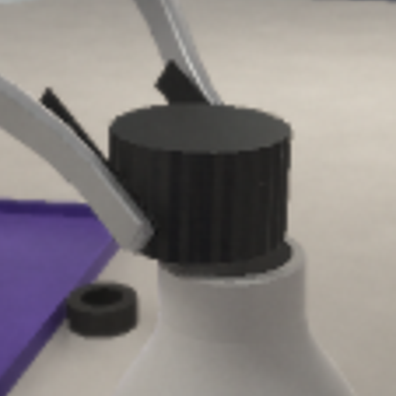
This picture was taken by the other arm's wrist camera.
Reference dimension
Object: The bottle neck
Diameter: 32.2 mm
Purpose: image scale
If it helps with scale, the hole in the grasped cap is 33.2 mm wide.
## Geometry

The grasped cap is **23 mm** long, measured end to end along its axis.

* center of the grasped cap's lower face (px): [197, 228]
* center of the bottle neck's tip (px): [231, 251]
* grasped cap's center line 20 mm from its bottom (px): [199, 140]
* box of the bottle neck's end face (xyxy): [159, 226, 303, 281]
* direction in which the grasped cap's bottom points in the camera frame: [-0.01, 0.95, 0.32]
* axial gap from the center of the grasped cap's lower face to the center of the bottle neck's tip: 4.4 mm
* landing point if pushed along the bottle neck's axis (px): [198, 247]
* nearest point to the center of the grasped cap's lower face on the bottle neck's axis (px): [230, 232]
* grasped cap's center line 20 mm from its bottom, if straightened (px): [195, 139]
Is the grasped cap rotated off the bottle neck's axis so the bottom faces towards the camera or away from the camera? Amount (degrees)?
away, 1°
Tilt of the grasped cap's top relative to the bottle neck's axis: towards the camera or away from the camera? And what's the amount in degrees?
towards, 1°
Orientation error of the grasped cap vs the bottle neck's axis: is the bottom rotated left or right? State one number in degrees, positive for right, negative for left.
-3
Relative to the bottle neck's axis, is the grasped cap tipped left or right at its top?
right
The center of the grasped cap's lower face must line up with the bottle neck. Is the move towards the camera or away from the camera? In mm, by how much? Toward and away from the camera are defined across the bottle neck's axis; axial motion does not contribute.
towards, 2.6 mm
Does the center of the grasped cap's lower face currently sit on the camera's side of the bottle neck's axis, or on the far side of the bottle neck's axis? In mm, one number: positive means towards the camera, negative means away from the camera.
-2.6
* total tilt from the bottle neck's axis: 3°
